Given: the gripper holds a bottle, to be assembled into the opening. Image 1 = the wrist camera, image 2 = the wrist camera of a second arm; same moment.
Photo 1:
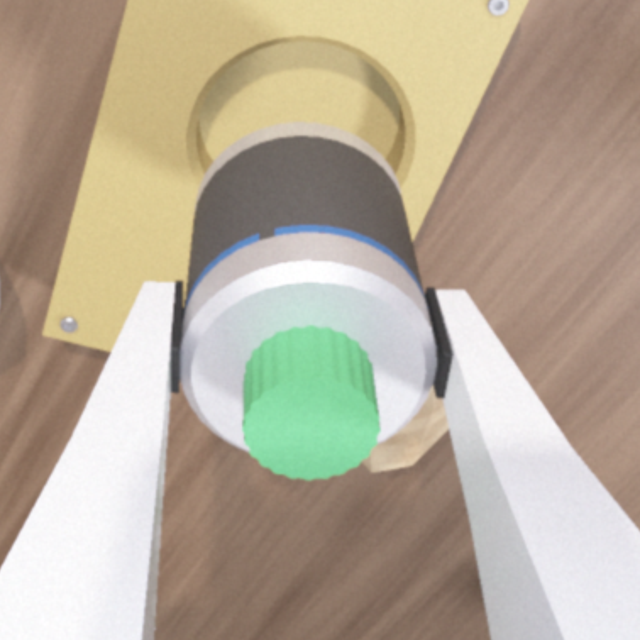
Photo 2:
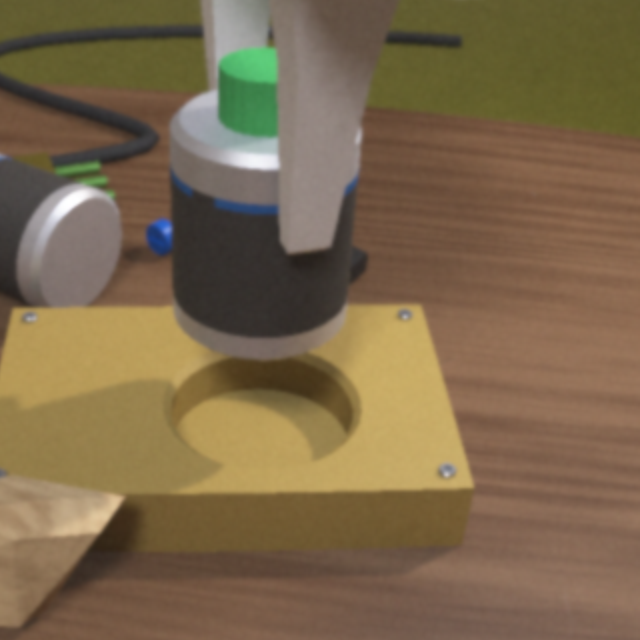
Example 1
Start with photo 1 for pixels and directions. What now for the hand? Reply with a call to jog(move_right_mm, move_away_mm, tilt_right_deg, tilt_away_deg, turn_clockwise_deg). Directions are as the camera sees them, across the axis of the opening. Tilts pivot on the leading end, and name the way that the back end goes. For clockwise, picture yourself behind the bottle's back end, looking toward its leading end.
jog(1.3, -1.0, 0, 0, 0)
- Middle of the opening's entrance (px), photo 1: x=301, y=145
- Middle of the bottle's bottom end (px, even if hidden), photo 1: x=298, y=211
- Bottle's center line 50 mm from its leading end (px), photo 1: x=308, y=376
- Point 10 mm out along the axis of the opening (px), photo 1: x=302, y=167
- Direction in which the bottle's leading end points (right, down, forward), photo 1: [-0.02, -0.57, 0.82]
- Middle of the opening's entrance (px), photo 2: x=262, y=402
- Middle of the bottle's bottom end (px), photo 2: x=259, y=314
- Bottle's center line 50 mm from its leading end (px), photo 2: x=265, y=117
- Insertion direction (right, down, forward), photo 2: [-0.02, 0.80, 0.60]
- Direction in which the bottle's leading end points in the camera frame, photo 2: [-0.02, 0.79, 0.61]
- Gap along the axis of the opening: 25.9 mm
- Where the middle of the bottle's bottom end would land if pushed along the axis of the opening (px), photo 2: x=256, y=400
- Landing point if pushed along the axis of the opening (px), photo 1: x=295, y=150
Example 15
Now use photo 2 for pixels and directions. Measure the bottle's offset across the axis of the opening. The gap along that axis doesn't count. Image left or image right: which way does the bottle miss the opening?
Image left
